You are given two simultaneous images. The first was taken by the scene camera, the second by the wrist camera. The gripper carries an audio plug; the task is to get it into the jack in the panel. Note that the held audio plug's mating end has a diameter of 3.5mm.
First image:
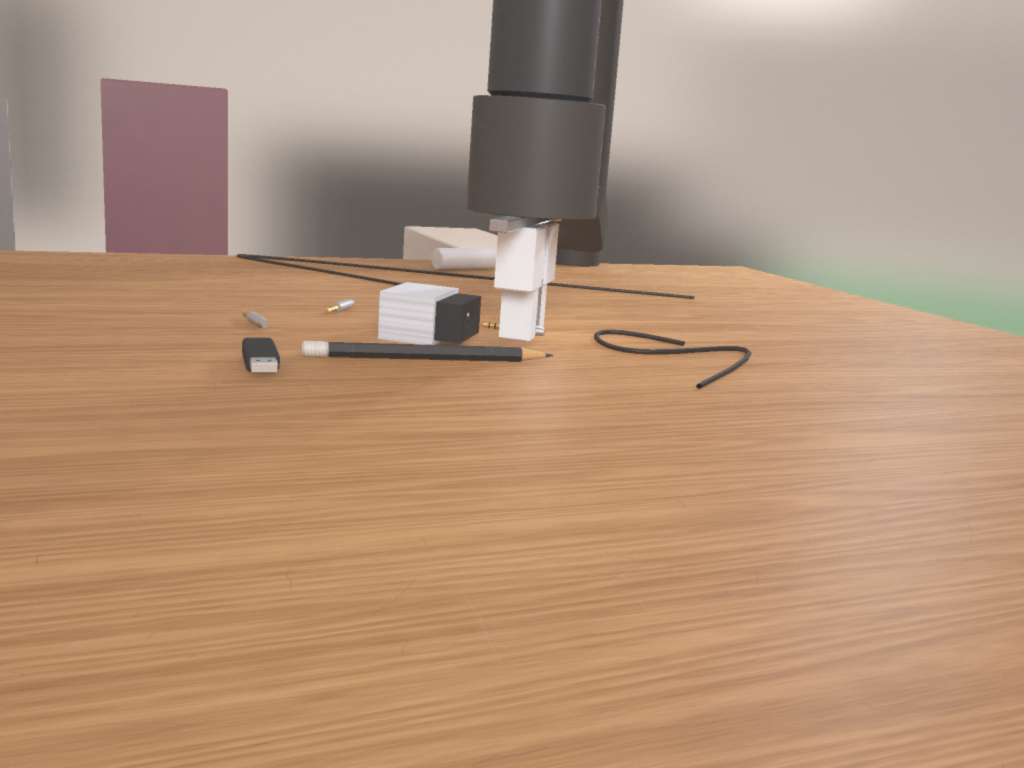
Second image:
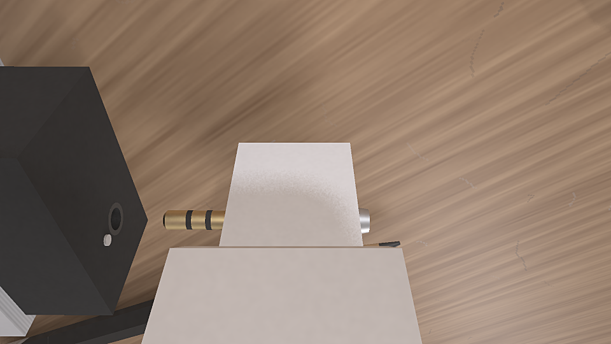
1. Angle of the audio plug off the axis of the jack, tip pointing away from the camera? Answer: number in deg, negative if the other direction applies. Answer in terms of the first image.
0
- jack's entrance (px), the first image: (467,322)
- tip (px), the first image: (482,324)
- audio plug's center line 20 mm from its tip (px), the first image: (515,328)
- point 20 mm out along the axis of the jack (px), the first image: (500,327)
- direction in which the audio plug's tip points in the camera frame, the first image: [-0.96, -0.14, 0.25]
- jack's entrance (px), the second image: (115,218)
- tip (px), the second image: (165,219)
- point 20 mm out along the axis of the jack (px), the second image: (225,219)
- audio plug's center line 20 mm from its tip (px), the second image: (274,220)
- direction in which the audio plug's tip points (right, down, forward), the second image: [-1.00, -0.01, 0.00]
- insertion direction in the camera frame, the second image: [-1.00, 0.00, 0.00]
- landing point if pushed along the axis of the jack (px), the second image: (115,219)
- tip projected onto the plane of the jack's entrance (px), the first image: (467,322)
